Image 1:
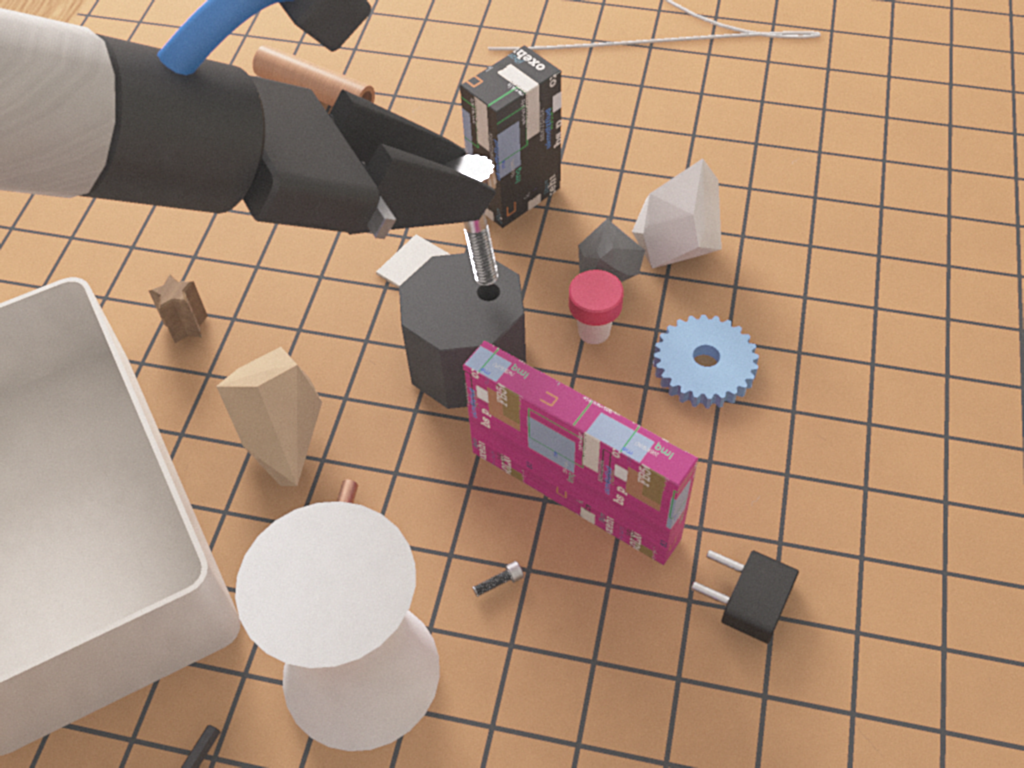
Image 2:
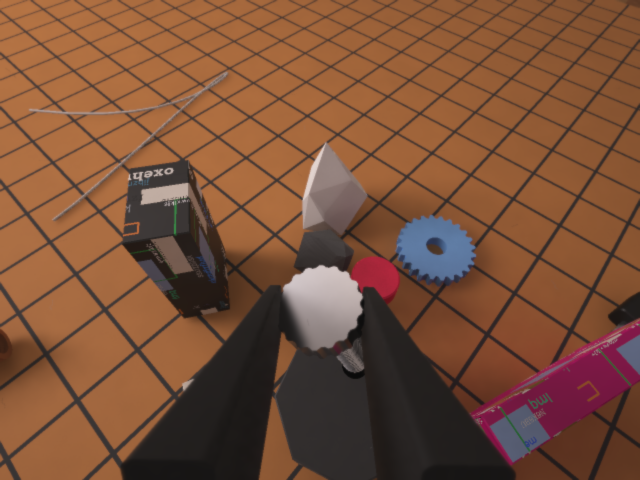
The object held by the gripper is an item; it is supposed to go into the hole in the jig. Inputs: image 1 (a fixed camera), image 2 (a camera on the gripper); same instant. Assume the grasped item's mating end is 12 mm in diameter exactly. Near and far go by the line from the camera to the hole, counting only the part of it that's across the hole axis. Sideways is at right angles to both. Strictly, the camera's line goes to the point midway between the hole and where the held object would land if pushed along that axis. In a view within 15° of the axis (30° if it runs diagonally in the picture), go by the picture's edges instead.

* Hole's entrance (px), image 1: [488, 292]
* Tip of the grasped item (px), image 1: [487, 279]
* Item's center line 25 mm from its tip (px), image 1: [478, 239]
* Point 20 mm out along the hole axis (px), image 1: [486, 267]
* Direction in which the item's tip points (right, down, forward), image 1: [0.15, 0.73, 0.67]
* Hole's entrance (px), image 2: [354, 365]
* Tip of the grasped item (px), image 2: [355, 359]
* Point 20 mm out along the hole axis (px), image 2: [358, 353]
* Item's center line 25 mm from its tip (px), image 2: [344, 343]
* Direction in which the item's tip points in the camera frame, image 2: [0.25, 0.54, 0.80]
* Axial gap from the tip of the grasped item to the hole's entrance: 9.8 mm
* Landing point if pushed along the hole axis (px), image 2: [353, 365]
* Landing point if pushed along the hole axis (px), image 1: [488, 291]
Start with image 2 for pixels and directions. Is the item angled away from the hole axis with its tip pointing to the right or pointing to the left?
Right
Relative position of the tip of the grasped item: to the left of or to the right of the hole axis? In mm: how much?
0.7 mm left
